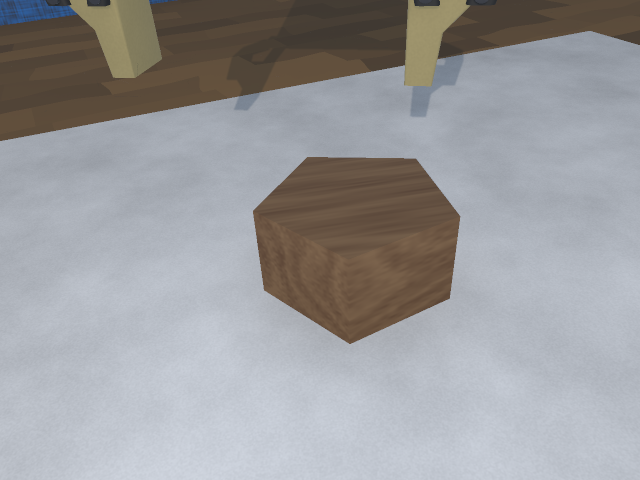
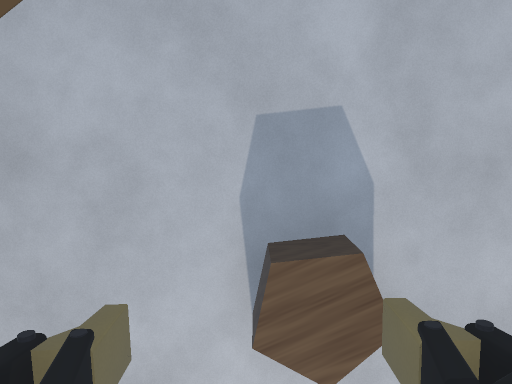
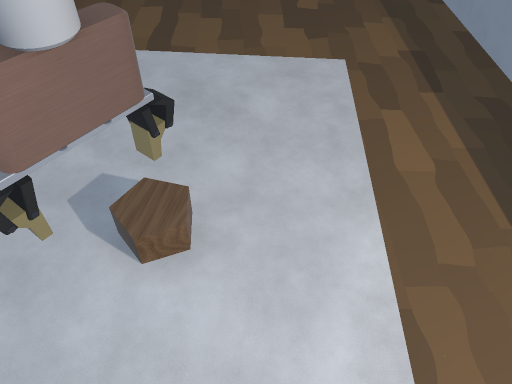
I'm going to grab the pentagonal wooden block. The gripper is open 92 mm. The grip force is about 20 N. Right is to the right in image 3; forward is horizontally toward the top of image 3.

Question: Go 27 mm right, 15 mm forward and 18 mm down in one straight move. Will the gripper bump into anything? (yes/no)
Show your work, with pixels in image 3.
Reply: Path of the gripper's tip: [98, 187] to [143, 189]
Height above the table: 75 mm to 56 mm
Nothing is in the way.
Answer: no
